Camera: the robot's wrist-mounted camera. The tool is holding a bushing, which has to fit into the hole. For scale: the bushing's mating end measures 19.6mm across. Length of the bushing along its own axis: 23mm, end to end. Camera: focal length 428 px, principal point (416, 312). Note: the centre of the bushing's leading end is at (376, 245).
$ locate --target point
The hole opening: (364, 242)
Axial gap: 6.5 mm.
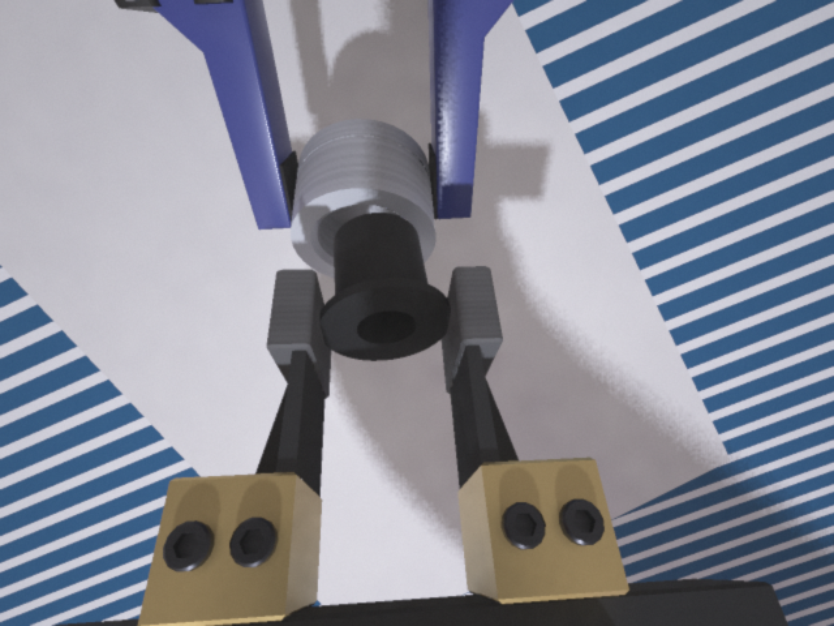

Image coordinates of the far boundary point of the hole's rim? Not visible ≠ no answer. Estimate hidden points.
(365, 270)
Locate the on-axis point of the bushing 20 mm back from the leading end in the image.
(385, 317)
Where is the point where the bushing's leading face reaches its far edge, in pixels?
(376, 273)
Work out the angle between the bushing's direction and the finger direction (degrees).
6°
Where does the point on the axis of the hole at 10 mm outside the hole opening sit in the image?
(364, 275)
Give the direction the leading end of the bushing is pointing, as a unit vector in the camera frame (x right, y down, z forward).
[-0.14, -0.82, 0.56]
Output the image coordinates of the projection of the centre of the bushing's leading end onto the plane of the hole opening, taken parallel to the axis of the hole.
(376, 223)
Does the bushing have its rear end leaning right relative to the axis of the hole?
Yes
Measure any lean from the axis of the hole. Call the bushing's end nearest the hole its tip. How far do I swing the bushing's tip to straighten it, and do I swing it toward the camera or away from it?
5°, toward the camera
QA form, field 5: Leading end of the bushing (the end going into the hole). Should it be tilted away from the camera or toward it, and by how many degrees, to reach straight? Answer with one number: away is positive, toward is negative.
-5°
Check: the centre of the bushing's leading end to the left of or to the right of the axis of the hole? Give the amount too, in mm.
Right, 2.8 mm
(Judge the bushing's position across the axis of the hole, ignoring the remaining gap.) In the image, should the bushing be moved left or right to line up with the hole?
Left
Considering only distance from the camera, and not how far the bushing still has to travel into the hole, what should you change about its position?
Move it farther from the camera
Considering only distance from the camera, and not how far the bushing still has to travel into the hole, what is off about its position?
It is too close to the camera
